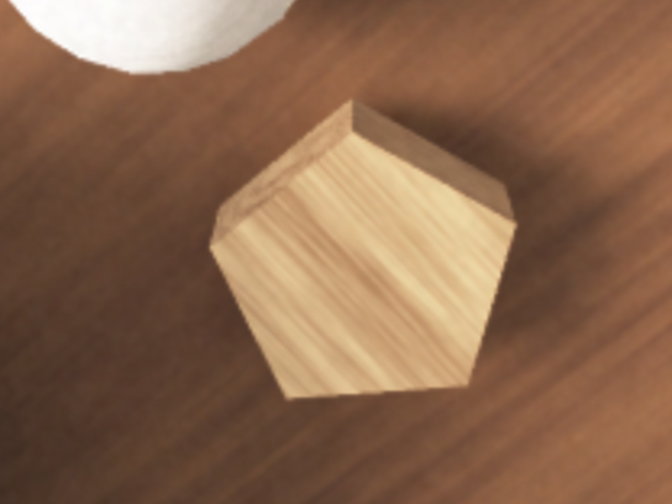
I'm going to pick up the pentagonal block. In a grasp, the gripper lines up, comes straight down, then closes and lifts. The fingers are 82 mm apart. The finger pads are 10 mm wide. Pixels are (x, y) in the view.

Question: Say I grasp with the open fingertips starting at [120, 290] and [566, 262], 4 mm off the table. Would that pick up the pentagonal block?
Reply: Yes
